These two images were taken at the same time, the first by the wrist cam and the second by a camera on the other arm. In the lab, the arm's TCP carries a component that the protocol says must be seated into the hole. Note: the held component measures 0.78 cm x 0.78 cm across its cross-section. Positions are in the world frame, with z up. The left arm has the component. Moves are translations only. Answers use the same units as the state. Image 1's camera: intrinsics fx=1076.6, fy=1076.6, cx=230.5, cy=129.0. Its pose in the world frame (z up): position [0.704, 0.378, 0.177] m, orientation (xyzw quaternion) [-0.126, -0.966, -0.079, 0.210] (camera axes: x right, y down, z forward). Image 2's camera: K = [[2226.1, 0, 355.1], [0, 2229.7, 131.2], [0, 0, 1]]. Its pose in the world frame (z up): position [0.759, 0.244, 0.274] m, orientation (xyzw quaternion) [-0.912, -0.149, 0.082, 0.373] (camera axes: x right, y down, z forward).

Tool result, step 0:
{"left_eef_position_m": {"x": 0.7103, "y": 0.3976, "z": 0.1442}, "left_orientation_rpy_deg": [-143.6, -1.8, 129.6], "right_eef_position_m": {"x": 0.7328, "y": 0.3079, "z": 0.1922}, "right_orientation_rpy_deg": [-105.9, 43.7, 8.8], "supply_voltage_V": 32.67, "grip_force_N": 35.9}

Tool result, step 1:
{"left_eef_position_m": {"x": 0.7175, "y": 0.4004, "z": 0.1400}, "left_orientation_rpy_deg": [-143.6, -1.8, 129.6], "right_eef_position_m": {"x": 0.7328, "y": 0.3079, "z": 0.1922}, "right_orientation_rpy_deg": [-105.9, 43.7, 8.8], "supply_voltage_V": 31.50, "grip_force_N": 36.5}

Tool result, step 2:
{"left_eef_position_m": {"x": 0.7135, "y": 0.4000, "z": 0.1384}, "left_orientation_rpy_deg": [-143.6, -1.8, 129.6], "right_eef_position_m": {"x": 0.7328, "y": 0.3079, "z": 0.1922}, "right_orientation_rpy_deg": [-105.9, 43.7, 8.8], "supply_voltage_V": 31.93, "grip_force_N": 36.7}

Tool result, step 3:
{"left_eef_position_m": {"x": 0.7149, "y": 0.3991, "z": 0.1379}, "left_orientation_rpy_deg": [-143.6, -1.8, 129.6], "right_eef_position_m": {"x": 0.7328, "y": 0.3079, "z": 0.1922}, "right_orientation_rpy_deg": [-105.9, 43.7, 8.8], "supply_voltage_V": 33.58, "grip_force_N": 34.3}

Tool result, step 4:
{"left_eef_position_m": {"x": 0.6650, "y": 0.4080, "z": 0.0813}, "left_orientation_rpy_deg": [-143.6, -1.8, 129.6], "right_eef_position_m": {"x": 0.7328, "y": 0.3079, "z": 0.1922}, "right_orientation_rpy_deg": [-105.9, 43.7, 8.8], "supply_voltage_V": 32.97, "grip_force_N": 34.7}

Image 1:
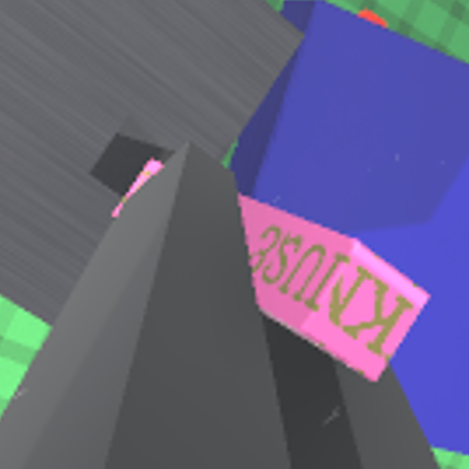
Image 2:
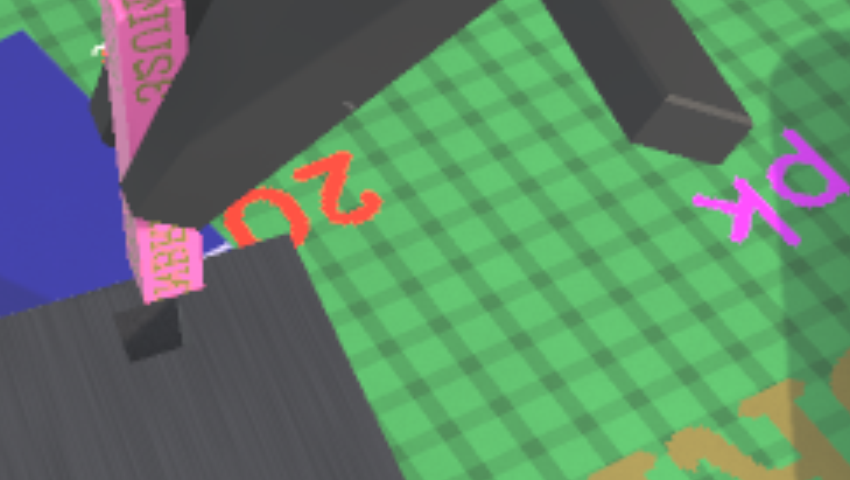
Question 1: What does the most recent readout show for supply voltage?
32.97 V
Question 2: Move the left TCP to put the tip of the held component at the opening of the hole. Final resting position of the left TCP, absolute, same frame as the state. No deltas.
{"x": 0.6641, "y": 0.4041, "z": 0.0746}
